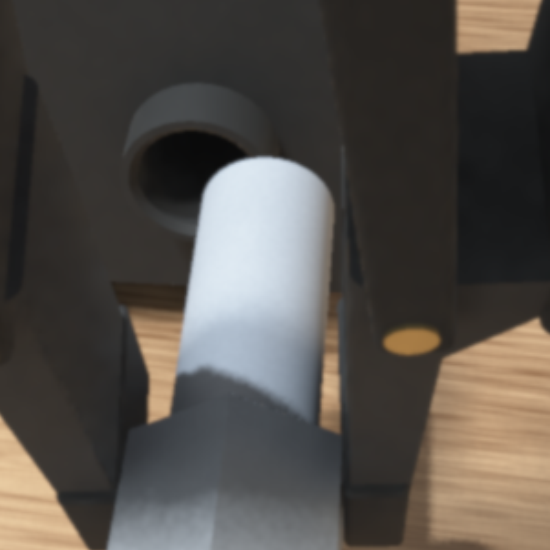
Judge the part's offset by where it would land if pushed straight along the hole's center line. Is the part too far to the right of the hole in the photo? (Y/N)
Y
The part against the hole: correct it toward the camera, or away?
away
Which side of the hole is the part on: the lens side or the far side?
the lens side
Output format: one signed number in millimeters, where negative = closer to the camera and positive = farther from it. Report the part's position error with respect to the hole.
-11.1
